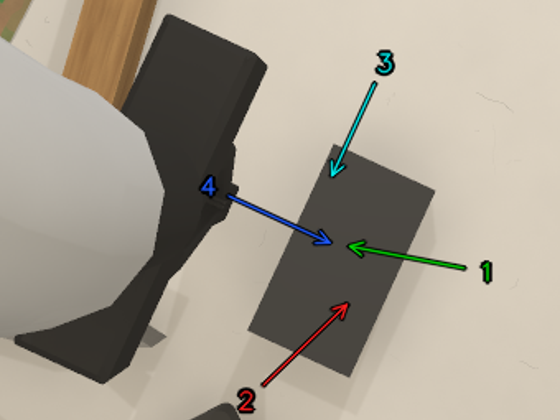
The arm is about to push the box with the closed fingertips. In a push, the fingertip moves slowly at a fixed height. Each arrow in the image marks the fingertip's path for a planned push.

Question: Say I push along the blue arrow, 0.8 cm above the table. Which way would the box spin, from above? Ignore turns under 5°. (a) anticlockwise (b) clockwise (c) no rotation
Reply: c
